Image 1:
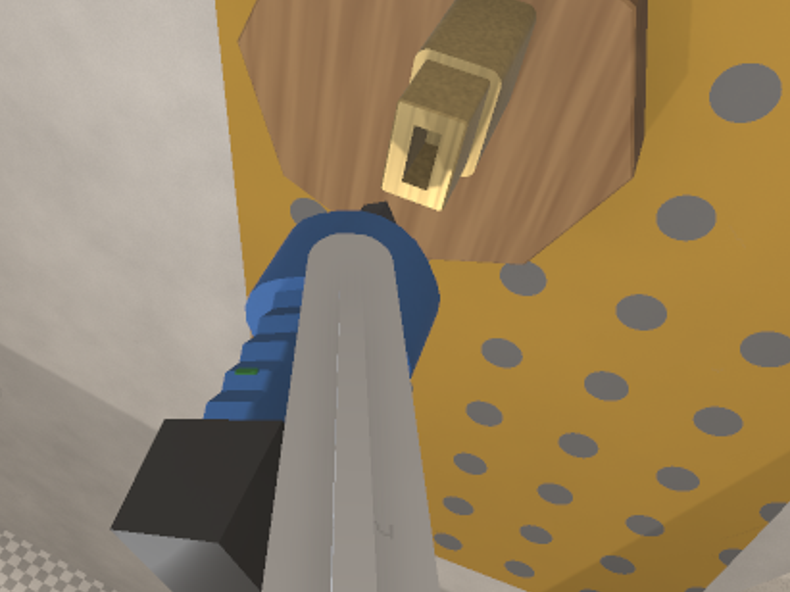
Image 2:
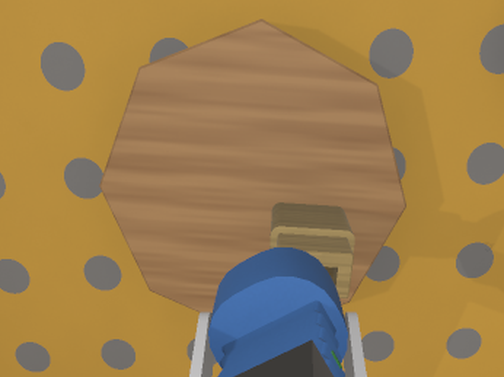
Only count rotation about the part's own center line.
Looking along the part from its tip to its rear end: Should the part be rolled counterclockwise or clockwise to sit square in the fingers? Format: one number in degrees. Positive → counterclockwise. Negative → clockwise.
28
